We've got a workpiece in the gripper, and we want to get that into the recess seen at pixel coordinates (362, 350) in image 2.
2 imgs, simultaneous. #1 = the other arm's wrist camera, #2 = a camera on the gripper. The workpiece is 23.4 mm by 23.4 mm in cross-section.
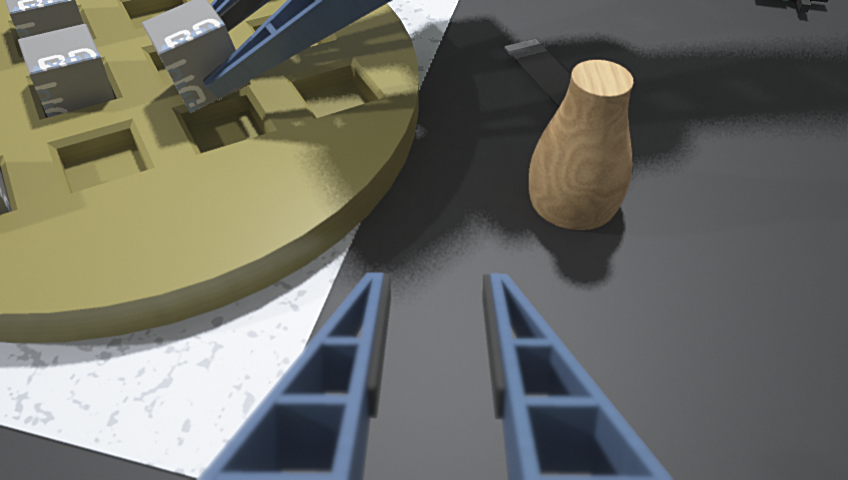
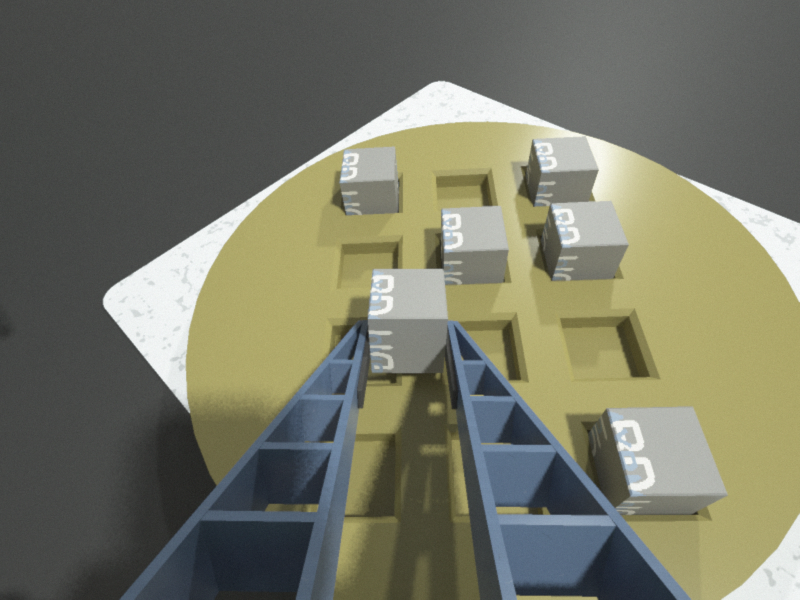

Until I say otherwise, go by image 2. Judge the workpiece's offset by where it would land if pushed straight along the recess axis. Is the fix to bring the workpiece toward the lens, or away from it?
Away from the lens, 4.8 mm.

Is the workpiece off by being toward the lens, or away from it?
Toward the lens, 4.8 mm.

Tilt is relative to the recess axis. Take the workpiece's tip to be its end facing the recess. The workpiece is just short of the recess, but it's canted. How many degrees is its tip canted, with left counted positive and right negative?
+5°

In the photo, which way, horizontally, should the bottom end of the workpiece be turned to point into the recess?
Right

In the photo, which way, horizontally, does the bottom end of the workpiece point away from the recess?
Left

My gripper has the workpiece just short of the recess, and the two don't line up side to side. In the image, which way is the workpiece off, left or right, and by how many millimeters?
Right, 16.0 mm

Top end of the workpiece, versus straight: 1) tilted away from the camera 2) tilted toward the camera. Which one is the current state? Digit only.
1

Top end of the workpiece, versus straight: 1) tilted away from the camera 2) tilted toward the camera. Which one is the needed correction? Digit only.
2

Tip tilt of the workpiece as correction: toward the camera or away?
As correction, the tip should be tilted 11° away from the camera.
